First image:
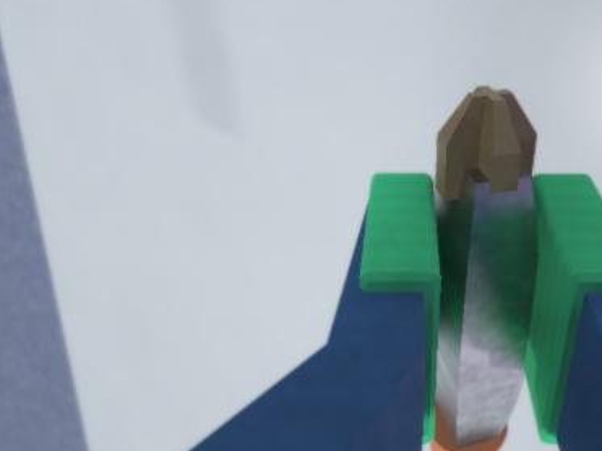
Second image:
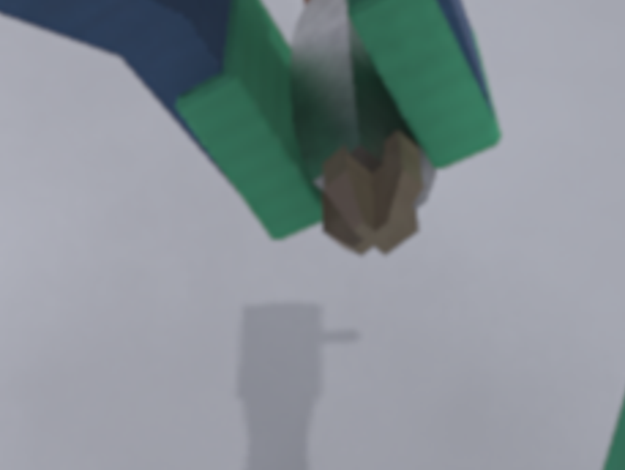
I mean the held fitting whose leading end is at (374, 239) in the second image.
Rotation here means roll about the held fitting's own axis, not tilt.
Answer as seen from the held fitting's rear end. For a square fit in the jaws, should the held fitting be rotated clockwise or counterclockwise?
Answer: counterclockwise
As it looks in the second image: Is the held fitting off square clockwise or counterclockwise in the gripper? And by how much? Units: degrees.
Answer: 17° counterclockwise
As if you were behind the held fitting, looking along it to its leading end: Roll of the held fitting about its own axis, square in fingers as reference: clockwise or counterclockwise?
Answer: clockwise
